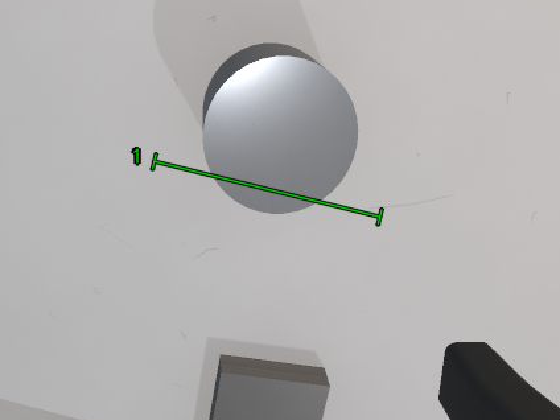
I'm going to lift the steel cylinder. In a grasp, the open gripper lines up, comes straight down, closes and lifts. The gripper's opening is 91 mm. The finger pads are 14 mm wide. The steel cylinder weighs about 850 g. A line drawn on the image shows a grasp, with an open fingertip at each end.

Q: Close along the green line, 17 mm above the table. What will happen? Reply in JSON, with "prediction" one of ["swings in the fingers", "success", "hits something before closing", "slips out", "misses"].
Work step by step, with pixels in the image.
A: Open fingertips: (154, 161) and (379, 216)
Way in: clear.
The fingers overlap it by 35 mm from their tips.
They meet a corner or a slope.
That's too steep for friction to hold.
Answer: {"prediction": "slips out"}
